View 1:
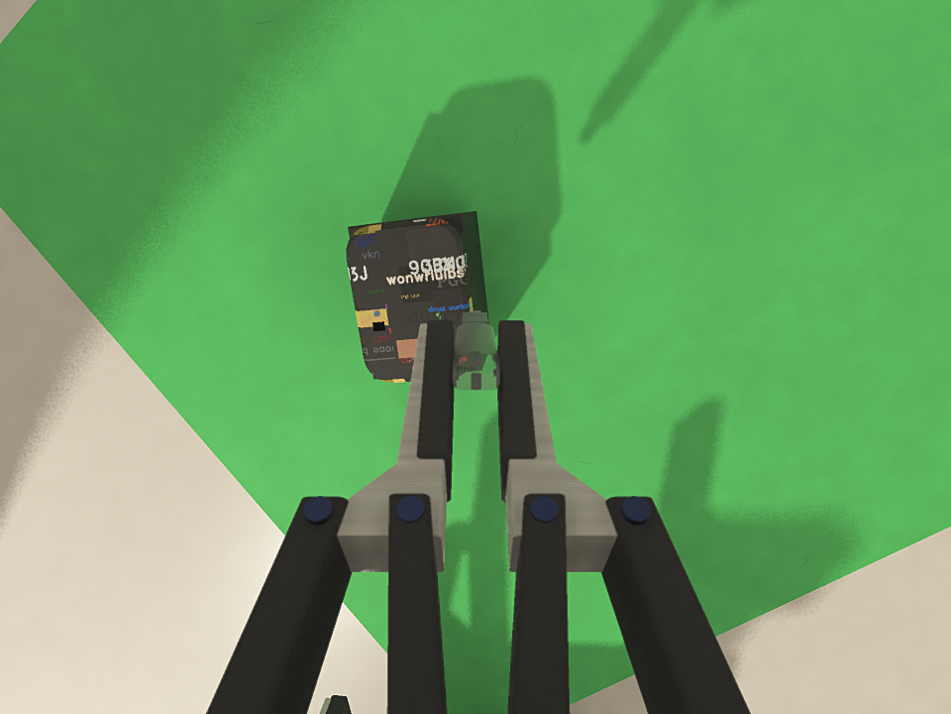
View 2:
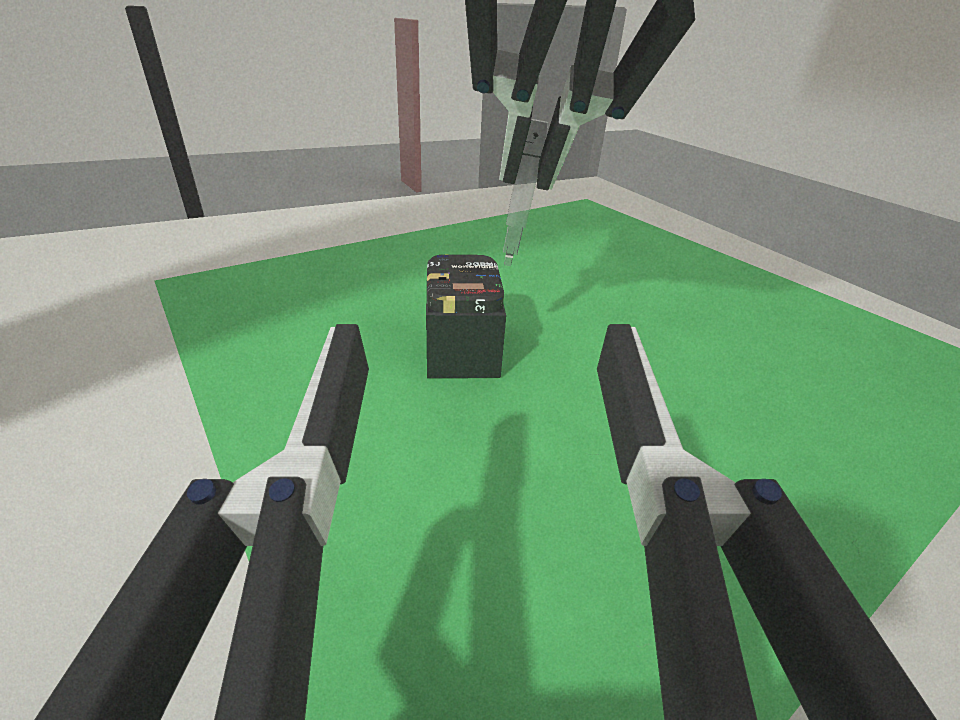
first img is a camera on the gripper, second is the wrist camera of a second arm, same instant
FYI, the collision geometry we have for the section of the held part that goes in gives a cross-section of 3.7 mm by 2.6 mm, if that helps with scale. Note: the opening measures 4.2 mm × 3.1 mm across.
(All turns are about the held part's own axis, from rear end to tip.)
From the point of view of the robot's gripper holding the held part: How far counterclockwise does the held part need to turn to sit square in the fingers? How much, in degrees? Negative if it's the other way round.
0
